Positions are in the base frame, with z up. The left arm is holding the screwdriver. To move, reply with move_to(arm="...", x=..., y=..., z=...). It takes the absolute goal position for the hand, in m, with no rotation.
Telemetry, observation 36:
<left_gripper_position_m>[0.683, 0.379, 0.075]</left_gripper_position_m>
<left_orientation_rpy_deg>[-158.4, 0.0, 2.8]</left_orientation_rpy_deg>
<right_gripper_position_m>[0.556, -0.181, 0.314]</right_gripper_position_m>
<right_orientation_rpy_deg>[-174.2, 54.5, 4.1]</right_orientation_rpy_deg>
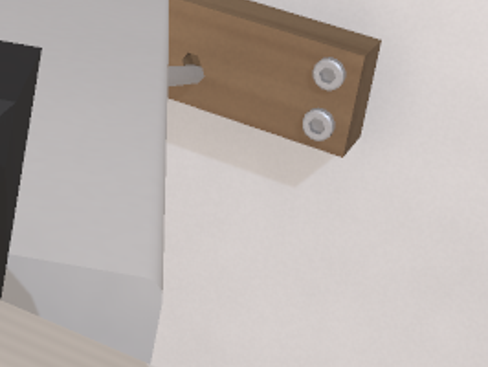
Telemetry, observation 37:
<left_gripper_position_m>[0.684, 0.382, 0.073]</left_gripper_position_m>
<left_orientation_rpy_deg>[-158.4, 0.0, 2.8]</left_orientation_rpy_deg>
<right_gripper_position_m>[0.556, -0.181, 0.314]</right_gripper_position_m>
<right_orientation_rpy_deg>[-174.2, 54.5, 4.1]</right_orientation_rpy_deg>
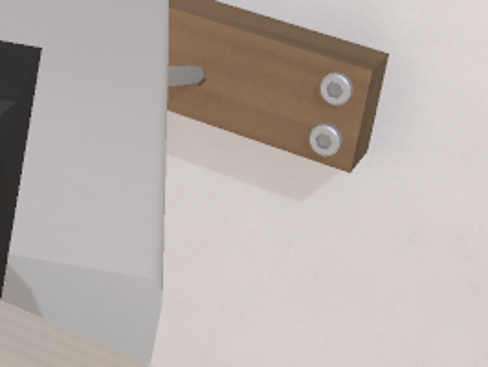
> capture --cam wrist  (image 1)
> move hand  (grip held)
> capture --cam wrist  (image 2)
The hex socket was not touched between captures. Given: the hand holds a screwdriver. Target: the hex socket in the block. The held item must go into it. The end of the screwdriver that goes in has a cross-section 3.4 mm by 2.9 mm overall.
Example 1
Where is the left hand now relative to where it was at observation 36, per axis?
[0.001, 0.003, -0.002]
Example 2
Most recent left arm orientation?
[-158.4, 0.0, 2.8]
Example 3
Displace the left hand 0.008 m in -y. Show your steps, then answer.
Now at [0.684, 0.382, 0.073]
Move by [0.000, -0.008, 0.000]
x: 0.684 + 0.000 = 0.684
y: 0.382 - 0.008 = 0.374
z: 0.073 + 0.000 = 0.073
Final answer: move_to(arm="left", x=0.684, y=0.374, z=0.073)
